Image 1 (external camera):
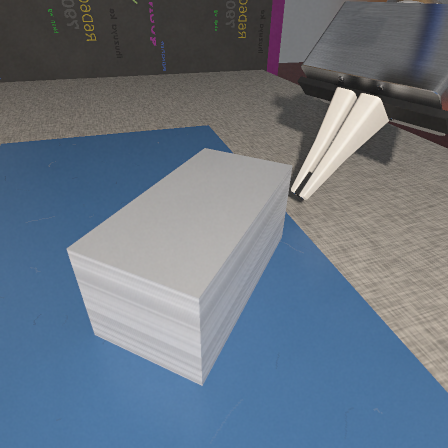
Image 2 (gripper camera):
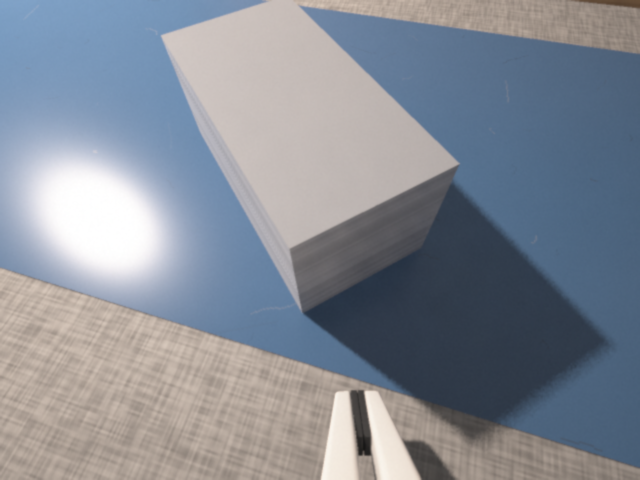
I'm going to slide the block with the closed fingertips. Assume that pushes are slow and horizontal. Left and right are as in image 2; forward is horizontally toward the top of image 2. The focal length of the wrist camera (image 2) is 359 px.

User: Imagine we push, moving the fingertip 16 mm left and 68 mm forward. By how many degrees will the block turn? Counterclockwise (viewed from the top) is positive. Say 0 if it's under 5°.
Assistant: 0

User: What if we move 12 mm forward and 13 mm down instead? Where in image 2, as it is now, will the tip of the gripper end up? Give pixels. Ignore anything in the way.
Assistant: [353, 368]

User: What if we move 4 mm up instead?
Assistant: [357, 397]

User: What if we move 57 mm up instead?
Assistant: [375, 366]
